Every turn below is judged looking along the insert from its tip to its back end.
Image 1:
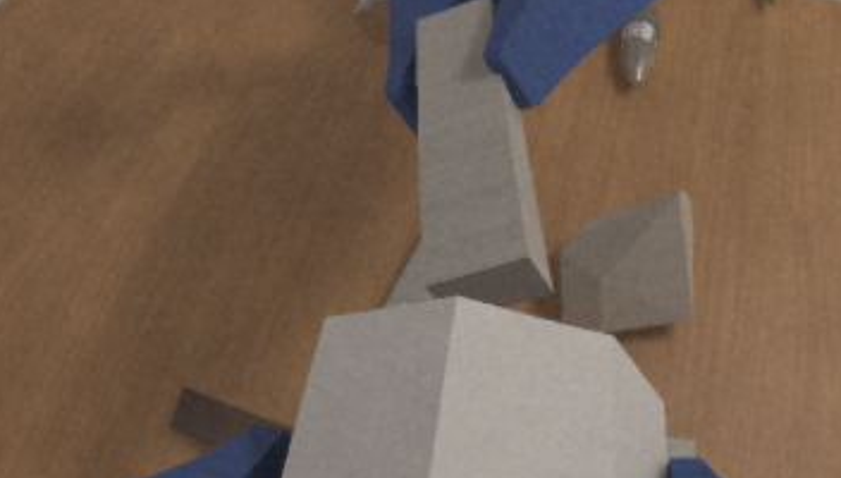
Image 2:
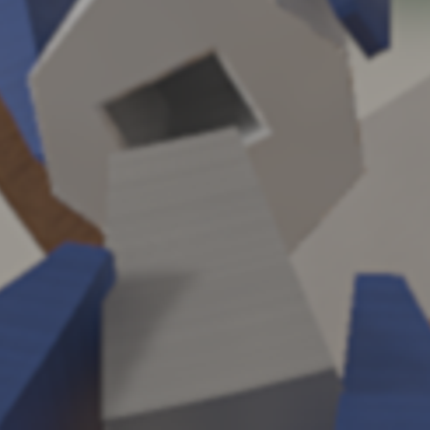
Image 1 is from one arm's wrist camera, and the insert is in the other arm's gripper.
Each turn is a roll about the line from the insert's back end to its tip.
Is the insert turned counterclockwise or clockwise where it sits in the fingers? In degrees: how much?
clockwise, 15 deg
